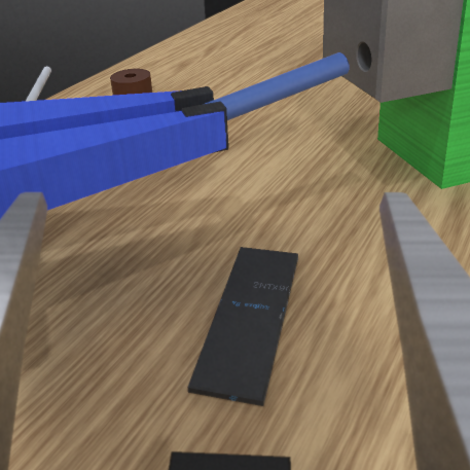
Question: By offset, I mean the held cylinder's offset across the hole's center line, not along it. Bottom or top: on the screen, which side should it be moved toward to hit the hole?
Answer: top
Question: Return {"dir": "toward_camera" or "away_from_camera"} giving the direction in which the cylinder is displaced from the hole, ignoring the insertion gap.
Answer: {"dir": "toward_camera"}
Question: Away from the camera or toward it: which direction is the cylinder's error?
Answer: Toward the camera.
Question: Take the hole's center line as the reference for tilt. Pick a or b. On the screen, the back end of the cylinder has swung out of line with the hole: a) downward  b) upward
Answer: a
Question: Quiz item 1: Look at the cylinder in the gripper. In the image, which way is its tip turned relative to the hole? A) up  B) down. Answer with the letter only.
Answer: A
